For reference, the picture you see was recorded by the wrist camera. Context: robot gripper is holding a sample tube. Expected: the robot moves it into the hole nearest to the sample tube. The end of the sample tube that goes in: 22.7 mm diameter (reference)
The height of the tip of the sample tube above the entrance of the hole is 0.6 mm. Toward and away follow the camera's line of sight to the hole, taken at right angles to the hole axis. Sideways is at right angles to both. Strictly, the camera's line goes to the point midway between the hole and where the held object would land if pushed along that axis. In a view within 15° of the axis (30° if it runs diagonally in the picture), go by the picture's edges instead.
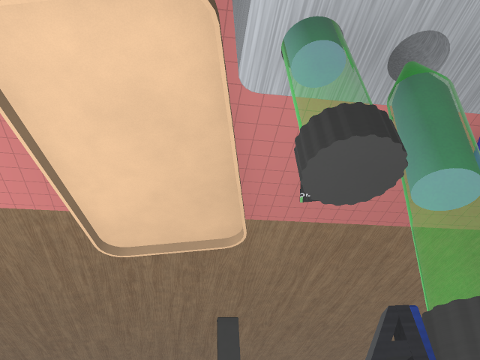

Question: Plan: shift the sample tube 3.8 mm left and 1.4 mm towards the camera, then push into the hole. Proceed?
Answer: Not yet. That move goes the wrong way. Swing the sample tube's back end 7° right and 7° away from the camera, pivoting on its tip. Shift the sample tube 3.8 mm right and 1.4 mm towards the camera. Then guide it straight in.

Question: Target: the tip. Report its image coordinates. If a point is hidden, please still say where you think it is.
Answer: [410, 67]

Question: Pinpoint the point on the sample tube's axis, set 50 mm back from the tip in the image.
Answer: [437, 157]

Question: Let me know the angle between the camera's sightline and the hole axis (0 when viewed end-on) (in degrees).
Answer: 41°

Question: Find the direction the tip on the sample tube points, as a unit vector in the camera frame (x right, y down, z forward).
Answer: [0.12, -0.75, 0.65]

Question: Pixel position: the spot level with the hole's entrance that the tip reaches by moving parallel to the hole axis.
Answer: [410, 66]
